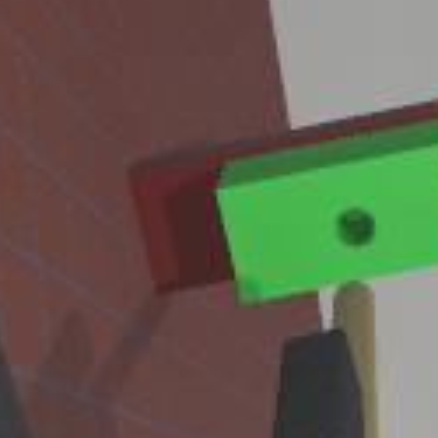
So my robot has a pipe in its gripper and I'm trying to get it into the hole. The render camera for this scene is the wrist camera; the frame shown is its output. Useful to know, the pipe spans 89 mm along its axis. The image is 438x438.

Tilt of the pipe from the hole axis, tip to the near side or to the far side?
Far side
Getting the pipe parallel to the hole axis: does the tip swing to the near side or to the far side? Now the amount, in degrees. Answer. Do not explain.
5° to the near side
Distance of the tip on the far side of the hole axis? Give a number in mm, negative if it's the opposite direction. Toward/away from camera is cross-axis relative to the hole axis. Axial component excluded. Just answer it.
2
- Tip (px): (354, 300)
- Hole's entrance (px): (354, 229)
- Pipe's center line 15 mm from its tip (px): (353, 325)
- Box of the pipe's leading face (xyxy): [333, 280, 374, 320]
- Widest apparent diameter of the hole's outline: 38 px
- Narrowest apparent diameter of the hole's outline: 36 px
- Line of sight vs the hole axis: 17°
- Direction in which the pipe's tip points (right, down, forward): [-0.01, -0.10, 0.99]
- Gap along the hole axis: 35 mm
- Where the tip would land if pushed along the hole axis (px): (354, 239)
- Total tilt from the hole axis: 5°
